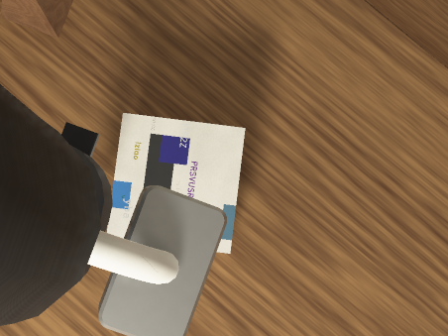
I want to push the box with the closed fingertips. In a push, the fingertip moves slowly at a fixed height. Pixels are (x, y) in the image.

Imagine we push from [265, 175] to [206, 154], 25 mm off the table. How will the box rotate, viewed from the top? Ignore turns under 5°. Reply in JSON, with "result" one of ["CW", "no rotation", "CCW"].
{"result": "CCW"}
